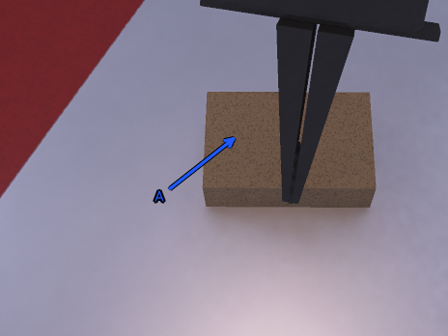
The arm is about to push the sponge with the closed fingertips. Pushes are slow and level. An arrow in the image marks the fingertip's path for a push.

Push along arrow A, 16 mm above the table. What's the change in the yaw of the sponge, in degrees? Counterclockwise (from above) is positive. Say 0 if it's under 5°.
-21
